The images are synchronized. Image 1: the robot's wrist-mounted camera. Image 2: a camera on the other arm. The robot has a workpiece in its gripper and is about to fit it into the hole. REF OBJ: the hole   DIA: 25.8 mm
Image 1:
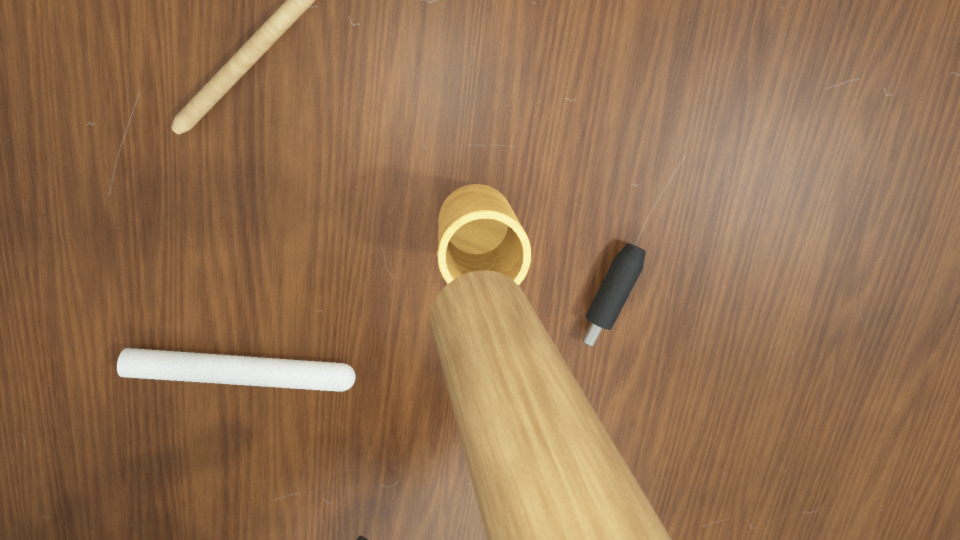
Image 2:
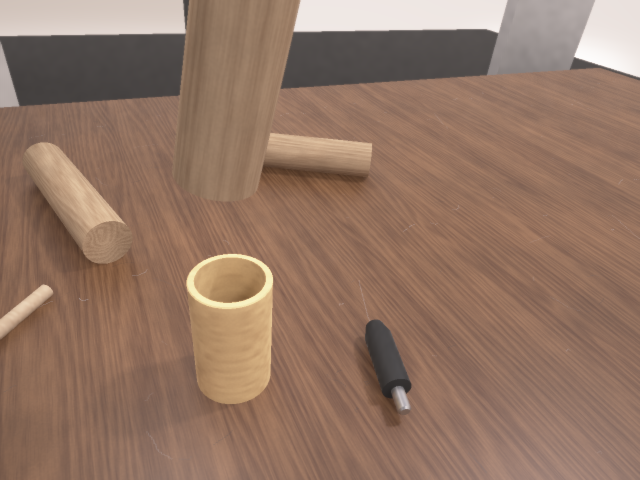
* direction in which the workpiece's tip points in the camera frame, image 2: [-0.27, 0.77, 0.58]
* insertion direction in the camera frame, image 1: [-0.06, -0.30, 0.95]
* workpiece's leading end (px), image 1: (479, 315)
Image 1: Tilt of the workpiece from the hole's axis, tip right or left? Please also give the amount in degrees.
left, 7°
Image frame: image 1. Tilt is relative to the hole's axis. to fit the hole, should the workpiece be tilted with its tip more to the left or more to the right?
right
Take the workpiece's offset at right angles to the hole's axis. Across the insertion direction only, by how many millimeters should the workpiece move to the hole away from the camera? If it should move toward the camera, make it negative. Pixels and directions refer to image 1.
-2.0 mm
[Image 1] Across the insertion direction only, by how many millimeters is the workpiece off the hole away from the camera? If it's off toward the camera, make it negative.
+2.0 mm
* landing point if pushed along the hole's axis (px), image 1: (471, 265)
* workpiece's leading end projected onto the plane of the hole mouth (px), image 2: (222, 287)
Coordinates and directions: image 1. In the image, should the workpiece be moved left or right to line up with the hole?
Right
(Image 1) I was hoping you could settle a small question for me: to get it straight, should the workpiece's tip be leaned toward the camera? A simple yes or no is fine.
No
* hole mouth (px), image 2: (230, 278)
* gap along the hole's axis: 43.3 mm
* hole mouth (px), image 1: (484, 256)
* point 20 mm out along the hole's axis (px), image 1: (489, 275)
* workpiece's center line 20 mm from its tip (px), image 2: (226, 115)
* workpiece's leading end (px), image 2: (216, 177)
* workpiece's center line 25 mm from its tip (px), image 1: (502, 370)
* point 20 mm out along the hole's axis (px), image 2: (228, 232)
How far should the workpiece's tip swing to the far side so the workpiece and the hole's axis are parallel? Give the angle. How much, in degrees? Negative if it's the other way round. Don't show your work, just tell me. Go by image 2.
-4
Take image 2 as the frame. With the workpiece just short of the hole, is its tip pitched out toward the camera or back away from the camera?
Back away from the camera
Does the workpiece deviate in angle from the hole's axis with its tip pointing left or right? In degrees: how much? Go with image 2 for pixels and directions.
left, 11°
